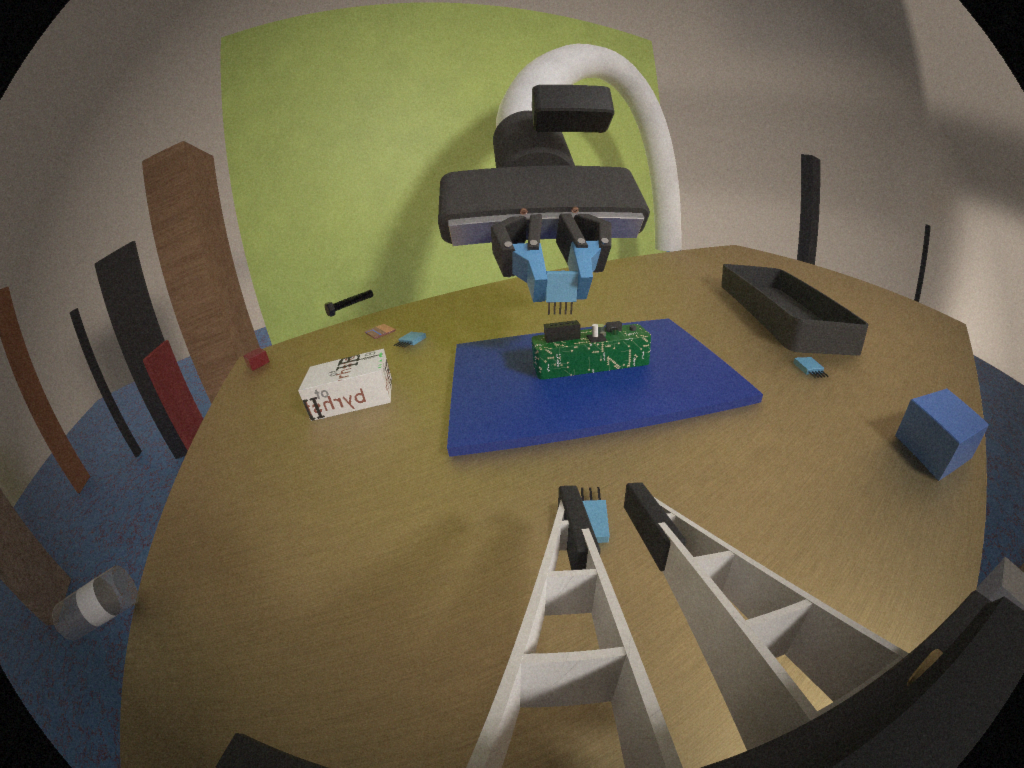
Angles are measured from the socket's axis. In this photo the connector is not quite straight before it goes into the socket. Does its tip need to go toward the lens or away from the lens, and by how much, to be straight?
Toward the lens, 4°

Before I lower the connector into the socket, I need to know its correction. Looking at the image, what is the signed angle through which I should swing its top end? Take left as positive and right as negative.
6°

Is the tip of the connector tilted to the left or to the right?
The tip is tilted to the left.

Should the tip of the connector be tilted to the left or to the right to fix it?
The tip should be tilted to the right.
